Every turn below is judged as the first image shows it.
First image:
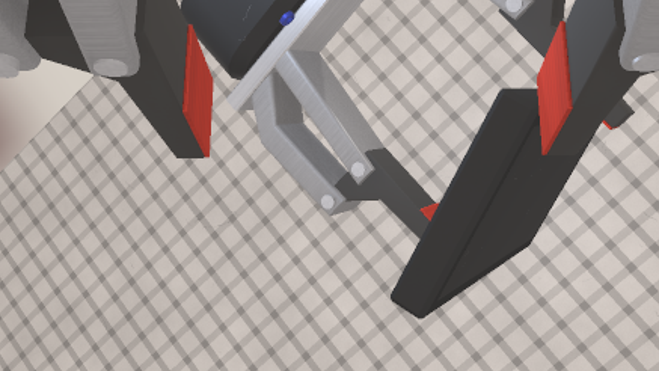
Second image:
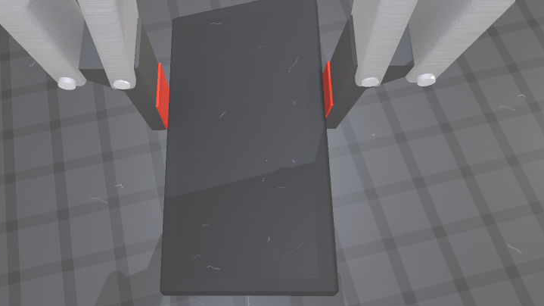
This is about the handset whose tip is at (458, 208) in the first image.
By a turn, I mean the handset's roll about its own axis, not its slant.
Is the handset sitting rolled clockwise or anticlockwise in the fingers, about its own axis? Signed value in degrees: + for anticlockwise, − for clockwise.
17

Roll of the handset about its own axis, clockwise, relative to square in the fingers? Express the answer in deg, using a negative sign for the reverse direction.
-17
